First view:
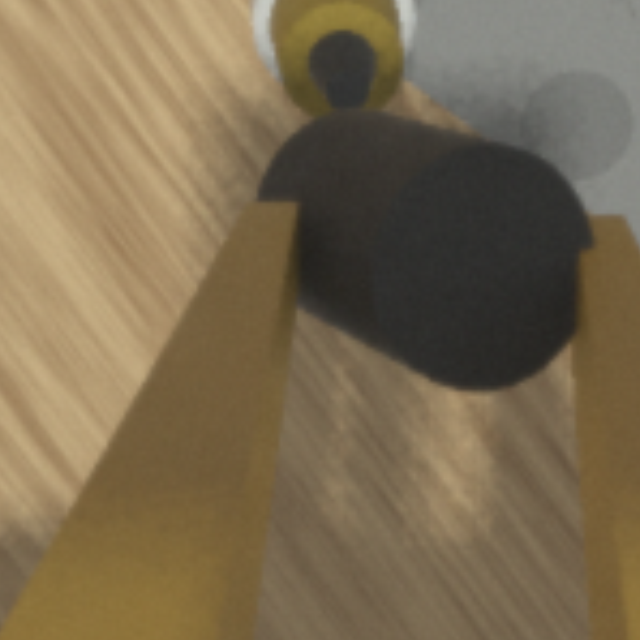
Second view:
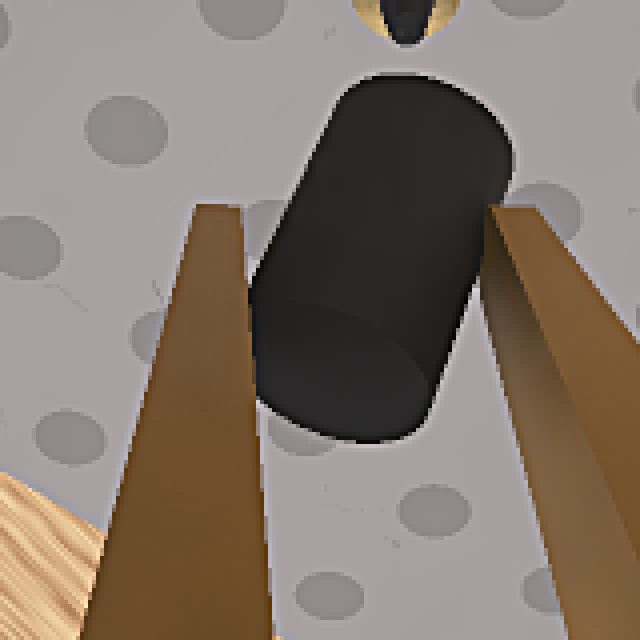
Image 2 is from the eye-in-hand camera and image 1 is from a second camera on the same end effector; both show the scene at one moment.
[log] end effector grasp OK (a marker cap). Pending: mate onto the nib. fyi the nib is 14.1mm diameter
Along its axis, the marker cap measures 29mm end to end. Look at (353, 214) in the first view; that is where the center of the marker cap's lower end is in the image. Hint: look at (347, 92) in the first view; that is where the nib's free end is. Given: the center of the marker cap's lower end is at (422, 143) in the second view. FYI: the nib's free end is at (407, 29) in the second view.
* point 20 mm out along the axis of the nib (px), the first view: (361, 165)
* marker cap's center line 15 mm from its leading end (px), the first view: (418, 240)
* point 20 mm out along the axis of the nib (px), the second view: (409, 125)
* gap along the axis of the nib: 26.4 mm
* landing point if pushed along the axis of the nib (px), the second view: (417, 13)
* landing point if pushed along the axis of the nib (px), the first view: (336, 112)
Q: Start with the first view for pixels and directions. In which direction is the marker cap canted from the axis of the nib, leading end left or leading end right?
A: left
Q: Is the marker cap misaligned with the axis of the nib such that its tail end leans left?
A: no
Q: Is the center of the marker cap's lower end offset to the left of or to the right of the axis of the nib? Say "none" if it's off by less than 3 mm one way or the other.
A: none
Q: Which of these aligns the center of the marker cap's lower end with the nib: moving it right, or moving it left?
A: right
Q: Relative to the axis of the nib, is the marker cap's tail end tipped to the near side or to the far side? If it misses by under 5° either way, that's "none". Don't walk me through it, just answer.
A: near side
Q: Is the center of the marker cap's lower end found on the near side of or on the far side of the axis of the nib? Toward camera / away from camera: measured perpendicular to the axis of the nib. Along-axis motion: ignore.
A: far side
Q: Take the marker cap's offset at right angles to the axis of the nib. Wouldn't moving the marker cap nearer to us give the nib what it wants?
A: Yes
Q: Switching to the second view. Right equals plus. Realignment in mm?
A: -1.2 mm
